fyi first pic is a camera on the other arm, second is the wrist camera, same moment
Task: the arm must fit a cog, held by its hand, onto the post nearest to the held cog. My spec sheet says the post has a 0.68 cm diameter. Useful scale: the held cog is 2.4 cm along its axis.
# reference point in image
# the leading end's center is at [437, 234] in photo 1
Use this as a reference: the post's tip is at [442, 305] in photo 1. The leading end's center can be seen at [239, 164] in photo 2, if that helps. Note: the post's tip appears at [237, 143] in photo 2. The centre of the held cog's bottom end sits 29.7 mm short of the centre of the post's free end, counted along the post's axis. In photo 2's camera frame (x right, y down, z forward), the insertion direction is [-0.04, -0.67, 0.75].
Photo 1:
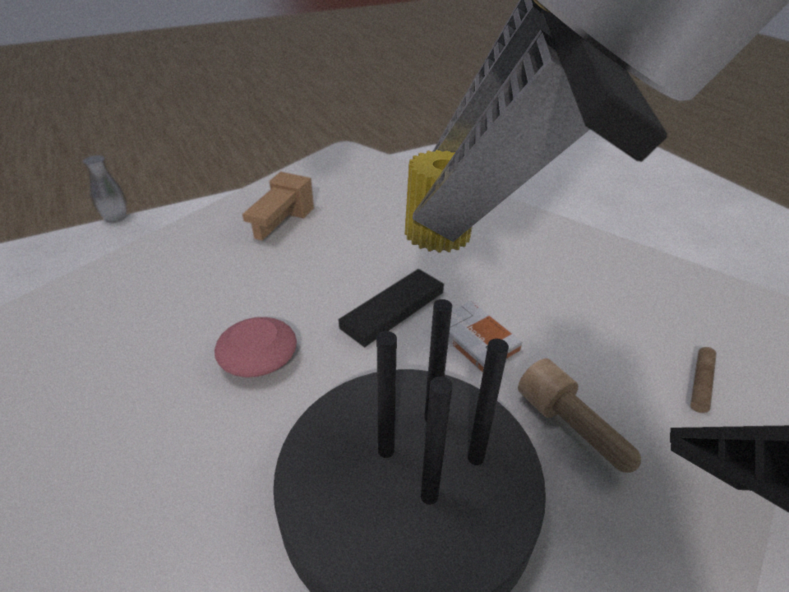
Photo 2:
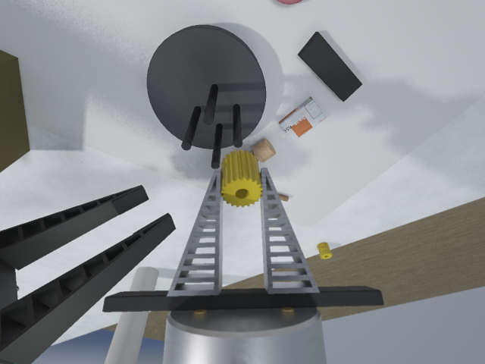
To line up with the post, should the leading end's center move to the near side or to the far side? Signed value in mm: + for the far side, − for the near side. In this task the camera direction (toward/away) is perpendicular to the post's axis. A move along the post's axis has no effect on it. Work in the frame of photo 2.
3.9
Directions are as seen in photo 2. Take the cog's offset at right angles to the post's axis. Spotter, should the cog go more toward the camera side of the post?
No
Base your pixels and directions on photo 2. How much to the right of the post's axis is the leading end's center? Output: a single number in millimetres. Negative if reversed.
0.4
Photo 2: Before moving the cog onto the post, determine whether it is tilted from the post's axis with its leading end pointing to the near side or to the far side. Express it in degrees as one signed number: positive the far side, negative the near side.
-1
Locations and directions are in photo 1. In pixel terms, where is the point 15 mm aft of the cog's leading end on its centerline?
[441, 192]
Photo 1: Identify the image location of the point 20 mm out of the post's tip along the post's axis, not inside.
[447, 260]
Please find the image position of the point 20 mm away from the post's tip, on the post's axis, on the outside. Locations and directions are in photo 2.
[238, 160]
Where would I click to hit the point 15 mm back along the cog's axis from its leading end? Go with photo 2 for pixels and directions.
[241, 181]
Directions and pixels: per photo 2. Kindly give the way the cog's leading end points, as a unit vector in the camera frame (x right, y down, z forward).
[-0.07, -0.68, 0.73]
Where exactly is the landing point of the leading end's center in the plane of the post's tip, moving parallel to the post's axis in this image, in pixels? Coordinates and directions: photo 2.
[238, 138]
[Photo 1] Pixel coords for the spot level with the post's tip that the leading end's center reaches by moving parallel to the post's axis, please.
[432, 303]
